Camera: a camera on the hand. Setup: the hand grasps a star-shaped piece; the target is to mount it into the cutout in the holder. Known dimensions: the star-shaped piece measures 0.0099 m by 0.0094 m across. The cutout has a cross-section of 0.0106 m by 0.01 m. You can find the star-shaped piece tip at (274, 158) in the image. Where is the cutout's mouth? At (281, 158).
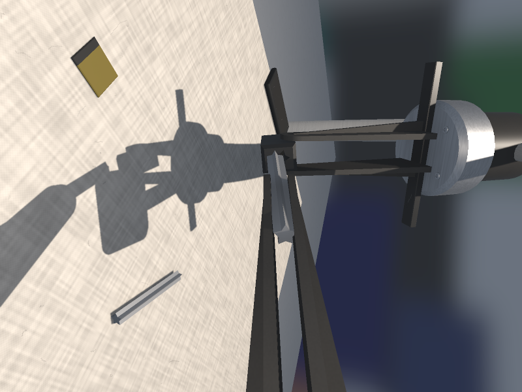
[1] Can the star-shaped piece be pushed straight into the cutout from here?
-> No. Tilt the star-shaped piece's back end 2° left and 9° up in the image, pivoting on its tip. Roll it 15° clockwise, as seen from its back end. Move the star-shaped piece 4.5 mm right and 2.6 mm down in the image. Then slide it straight in.
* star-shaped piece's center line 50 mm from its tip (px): (280, 196)
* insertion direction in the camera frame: [0.02, -0.33, 0.94]
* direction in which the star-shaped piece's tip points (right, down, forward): [-0.02, -0.47, 0.88]
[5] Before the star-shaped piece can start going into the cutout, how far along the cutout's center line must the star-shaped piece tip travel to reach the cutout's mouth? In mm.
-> Unclear from nearly end-on: about 0 to 19 mm. A look from the side would settle it.
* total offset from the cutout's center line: 5.2 mm
